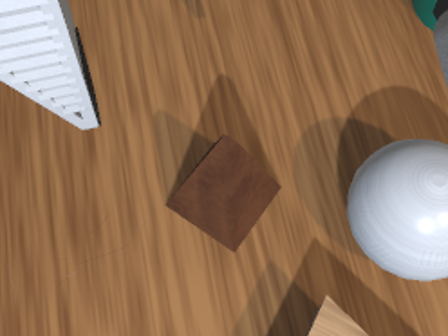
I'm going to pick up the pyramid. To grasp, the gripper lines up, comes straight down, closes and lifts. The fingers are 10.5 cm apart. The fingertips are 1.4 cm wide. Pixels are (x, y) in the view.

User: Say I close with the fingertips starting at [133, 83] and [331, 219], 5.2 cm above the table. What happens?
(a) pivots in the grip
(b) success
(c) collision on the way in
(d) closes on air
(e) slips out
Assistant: b
